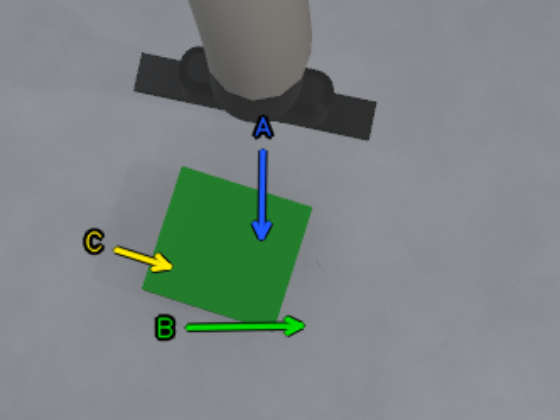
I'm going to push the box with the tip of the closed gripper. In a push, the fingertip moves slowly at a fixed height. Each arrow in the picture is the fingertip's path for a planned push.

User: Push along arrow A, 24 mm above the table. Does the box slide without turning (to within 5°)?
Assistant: No
